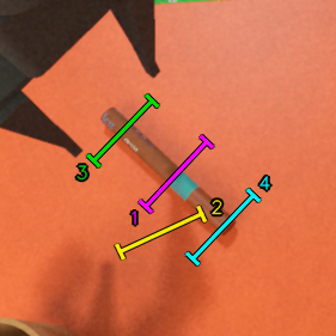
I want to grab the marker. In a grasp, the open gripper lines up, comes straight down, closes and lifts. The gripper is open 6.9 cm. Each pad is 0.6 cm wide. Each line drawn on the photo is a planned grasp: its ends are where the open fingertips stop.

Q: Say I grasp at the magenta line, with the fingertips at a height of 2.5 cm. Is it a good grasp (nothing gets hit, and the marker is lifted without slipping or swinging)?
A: No
